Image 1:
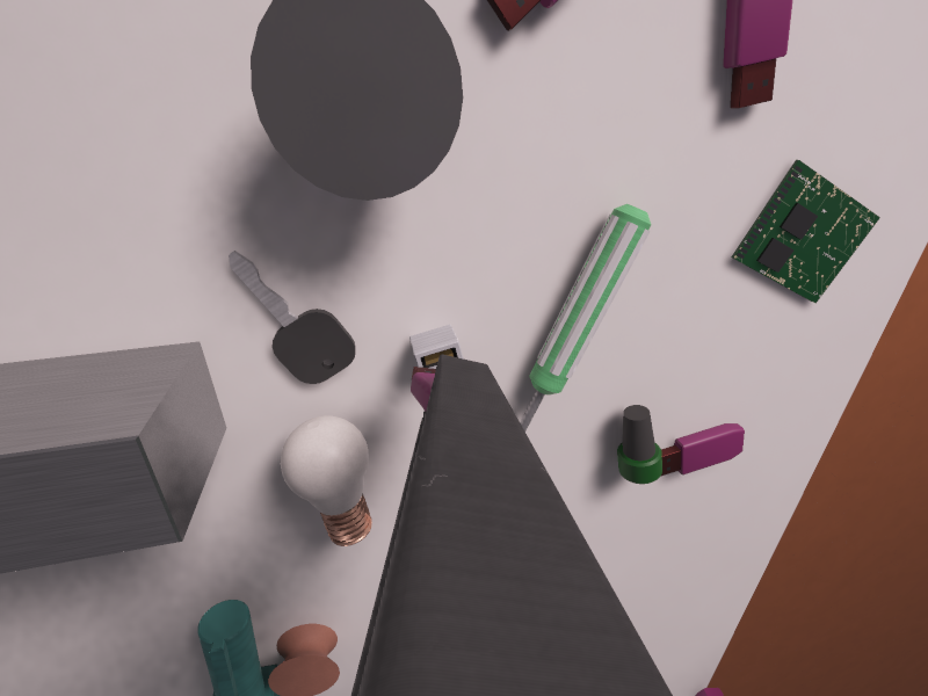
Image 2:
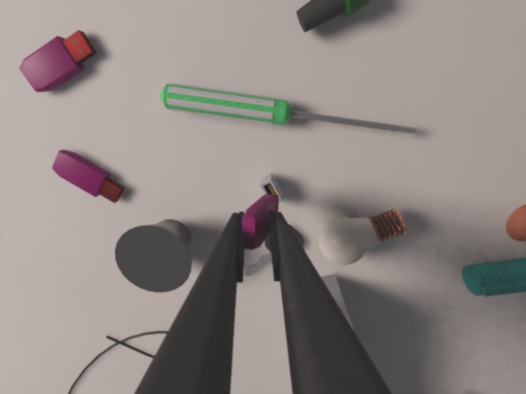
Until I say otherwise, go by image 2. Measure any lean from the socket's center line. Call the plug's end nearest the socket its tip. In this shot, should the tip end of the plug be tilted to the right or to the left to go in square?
It should be tilted to the left.

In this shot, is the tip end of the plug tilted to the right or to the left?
It's tilted to the right.

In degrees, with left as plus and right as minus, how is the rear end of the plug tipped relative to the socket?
+14°

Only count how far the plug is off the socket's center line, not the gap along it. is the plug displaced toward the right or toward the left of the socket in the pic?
toward the right

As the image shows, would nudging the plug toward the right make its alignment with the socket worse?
Yes

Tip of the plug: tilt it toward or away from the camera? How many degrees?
Toward, 4°

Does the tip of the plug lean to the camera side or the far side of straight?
It leans to the far side, by 4°.

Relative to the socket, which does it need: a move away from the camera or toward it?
toward

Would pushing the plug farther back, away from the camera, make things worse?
Yes

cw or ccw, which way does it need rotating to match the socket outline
ccw
